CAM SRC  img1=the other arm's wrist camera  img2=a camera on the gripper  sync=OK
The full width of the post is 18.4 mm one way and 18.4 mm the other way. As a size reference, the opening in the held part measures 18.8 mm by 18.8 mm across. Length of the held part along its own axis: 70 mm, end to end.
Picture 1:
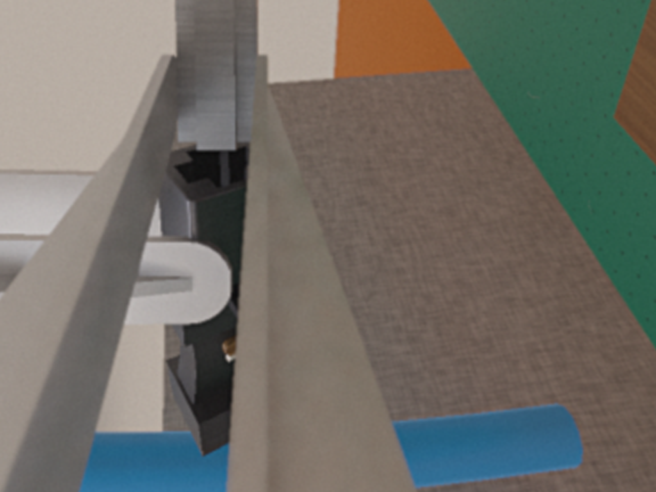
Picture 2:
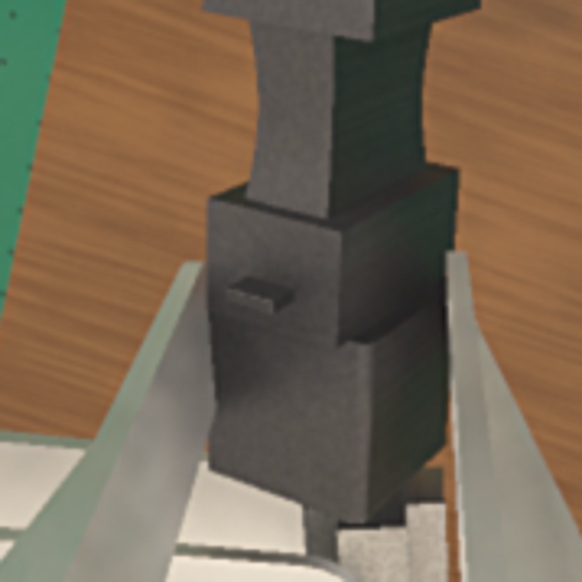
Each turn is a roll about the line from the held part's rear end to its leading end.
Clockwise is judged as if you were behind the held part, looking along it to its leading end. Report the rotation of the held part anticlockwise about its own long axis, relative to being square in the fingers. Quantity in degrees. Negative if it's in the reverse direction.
-29

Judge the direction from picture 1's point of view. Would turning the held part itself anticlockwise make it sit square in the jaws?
No
